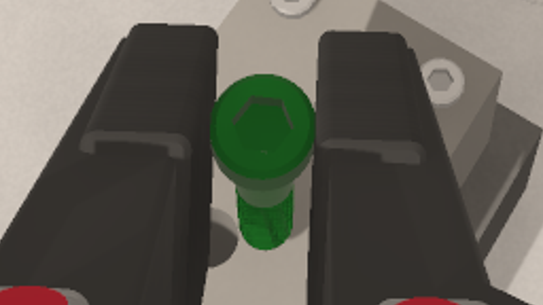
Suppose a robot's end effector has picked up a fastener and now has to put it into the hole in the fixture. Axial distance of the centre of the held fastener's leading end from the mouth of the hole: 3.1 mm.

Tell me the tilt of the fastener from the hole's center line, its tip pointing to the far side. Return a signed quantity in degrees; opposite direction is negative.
4.4
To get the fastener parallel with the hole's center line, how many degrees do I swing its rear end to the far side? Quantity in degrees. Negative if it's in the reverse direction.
4.4
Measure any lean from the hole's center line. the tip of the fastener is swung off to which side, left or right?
left
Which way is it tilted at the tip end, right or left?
left
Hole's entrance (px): (208, 237)
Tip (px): (266, 223)
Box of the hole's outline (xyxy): [178, 208, 238, 268]
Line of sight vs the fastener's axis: 12.3°
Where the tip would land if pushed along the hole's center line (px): (267, 231)
